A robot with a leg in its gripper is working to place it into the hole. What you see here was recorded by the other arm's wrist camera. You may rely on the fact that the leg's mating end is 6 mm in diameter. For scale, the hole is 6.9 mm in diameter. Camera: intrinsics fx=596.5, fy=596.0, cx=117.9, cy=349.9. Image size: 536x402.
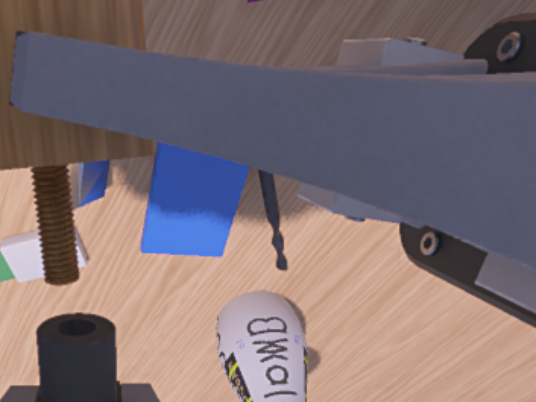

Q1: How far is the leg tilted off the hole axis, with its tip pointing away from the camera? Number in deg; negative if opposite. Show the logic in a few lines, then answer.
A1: If it were straight, the leg would be seen about 71° from end-on
It's seen about 70° from end-on
Its back end leans 71 - 70 = 1° closer to the camera, so its tip points farther from the camera
So: 1
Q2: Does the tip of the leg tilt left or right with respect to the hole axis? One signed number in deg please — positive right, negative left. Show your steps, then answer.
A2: Tip at (62, 279)
30 mm back along its center line: (39, 76)
If it were straight, that would be at (51, 76)
The difference has a component of 12.8 px left
At about 7.21 px/mm, that's 12.8 / 7.21 = 1.8 mm
Its back end leans asin(1.8 / 30) = 3° that way, so its tip points right
So: 3
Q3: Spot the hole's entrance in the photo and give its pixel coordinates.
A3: (76, 327)
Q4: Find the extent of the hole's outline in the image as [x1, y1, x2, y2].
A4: [56, 319, 96, 335]
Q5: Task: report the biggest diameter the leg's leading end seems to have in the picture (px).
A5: 36 px
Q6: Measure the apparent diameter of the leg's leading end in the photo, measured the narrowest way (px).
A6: 12 px
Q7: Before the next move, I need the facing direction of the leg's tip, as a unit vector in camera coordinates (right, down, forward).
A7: [0.06, 0.89, 0.45]
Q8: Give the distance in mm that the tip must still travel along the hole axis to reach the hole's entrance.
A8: 9.2 mm
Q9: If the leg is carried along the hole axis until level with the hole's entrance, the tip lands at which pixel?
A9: (64, 331)
